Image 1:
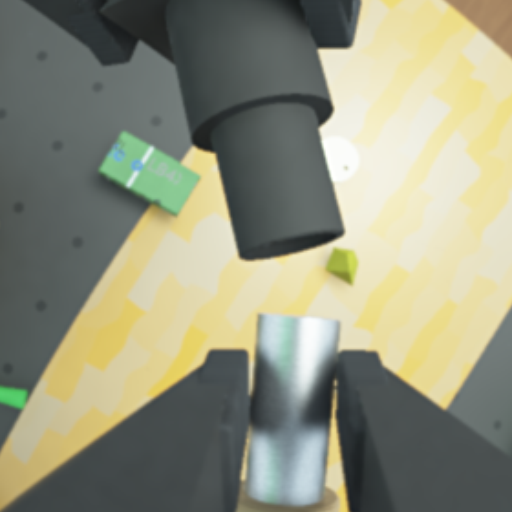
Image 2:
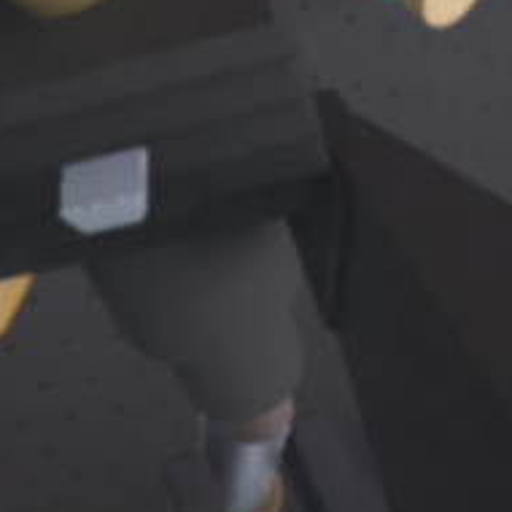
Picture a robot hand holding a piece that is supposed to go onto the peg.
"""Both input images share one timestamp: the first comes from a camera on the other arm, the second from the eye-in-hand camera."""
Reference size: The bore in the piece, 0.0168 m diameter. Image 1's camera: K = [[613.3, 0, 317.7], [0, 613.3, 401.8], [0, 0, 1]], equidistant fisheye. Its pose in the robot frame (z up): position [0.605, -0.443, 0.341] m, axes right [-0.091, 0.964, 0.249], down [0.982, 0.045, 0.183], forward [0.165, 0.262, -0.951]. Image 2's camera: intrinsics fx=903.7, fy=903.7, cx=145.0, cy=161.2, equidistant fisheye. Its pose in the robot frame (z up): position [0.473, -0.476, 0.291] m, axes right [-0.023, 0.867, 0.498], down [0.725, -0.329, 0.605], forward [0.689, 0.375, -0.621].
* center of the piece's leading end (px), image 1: (292, 246)
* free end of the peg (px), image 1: (299, 316)
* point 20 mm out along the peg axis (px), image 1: (309, 209)
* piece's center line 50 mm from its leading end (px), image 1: (236, 17)
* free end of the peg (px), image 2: (248, 405)
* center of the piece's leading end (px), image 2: (242, 367)
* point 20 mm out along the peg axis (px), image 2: (262, 339)
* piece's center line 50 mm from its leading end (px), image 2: (149, 157)
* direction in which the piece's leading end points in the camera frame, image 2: [0.31, 0.68, 0.67]
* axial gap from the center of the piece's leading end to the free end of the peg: 13 mm
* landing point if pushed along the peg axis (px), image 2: (234, 407)
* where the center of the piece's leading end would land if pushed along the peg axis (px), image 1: (286, 315)

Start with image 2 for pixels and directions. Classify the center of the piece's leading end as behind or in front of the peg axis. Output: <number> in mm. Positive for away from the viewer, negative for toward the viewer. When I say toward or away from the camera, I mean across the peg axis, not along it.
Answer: -1

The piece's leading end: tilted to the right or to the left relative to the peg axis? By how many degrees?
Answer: right, 18.2°

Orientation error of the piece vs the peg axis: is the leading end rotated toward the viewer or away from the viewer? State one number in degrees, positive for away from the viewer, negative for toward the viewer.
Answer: 5.9
